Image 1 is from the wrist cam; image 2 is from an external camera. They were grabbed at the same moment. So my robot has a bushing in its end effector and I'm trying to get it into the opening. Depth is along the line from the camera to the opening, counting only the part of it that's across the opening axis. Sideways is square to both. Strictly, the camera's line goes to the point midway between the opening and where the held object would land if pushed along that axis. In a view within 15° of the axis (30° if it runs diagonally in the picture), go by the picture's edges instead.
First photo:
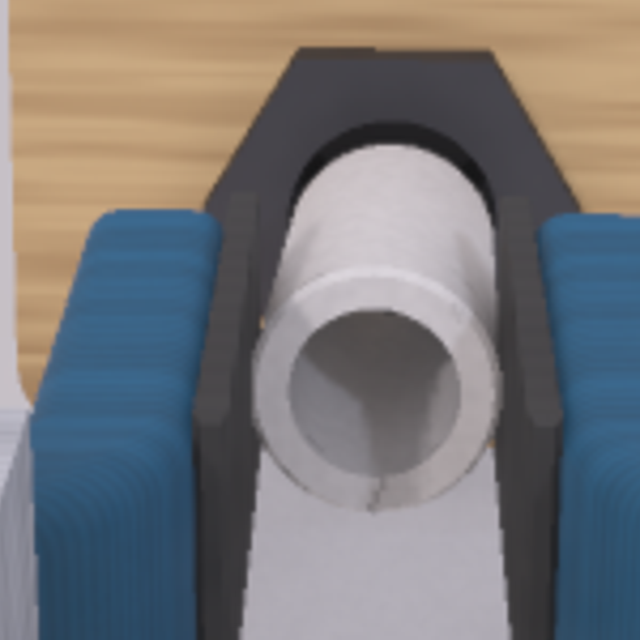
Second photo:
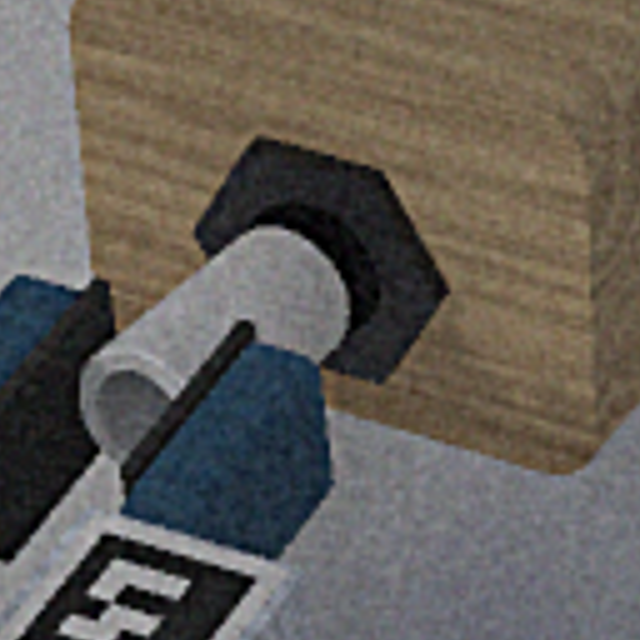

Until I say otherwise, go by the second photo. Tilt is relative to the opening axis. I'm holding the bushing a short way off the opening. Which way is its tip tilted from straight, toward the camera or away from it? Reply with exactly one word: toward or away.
away
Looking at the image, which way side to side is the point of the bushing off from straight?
Right
